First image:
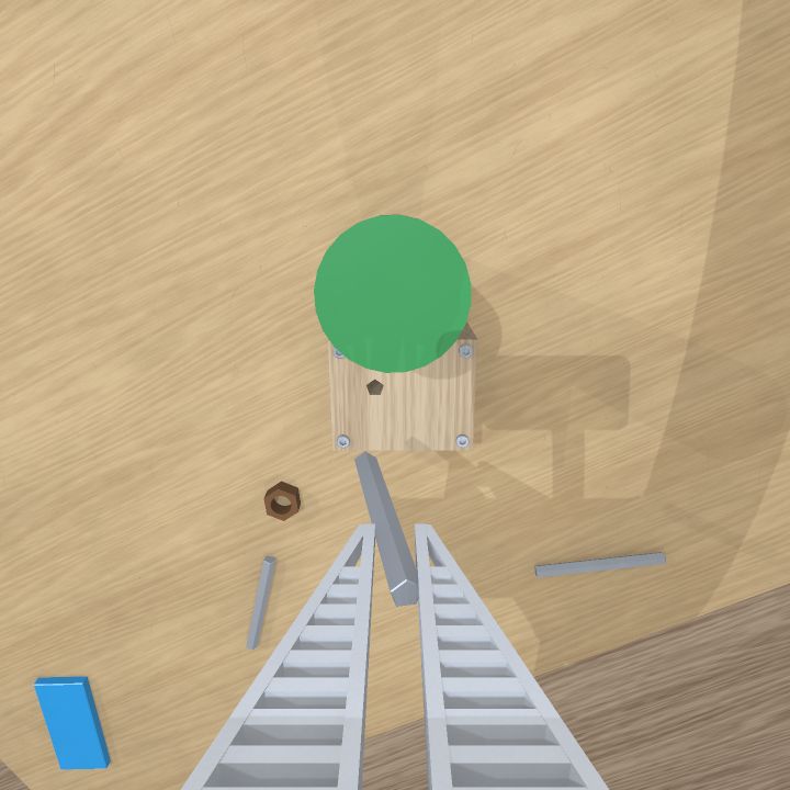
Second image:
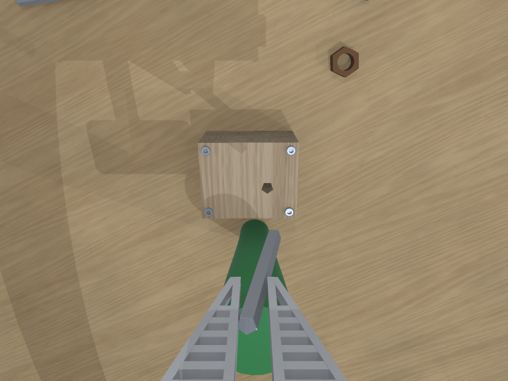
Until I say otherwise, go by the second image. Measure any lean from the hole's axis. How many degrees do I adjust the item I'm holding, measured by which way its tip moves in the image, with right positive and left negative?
-10.5°
